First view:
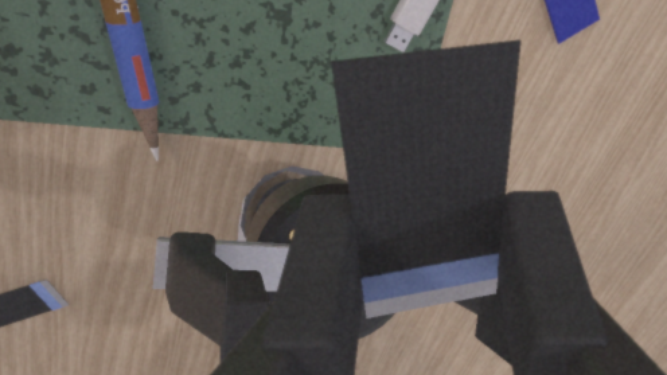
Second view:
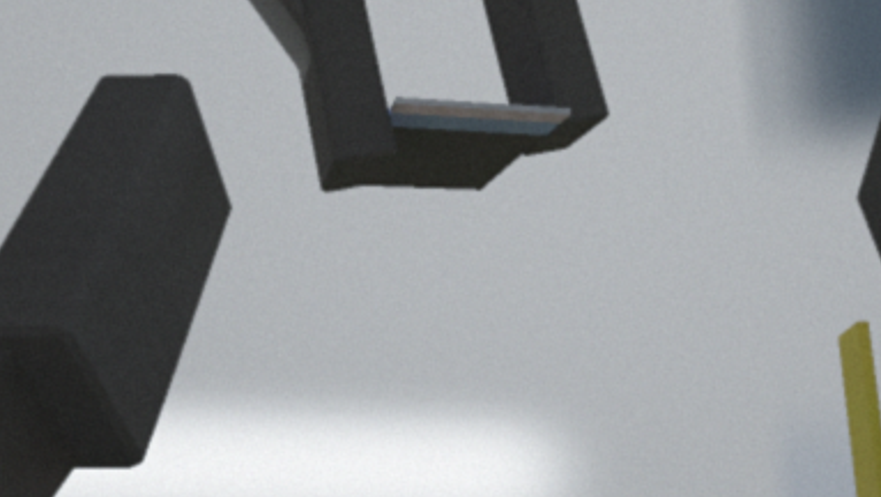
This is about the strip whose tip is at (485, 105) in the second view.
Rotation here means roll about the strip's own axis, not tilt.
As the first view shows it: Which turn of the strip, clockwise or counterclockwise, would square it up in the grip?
Clockwise
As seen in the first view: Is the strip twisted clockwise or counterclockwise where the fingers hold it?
Counterclockwise
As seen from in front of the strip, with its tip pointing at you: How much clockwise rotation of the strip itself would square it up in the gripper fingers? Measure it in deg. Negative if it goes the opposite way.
-12.8
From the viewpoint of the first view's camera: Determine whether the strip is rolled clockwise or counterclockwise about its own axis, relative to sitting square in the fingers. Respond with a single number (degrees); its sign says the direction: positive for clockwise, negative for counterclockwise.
-12.8
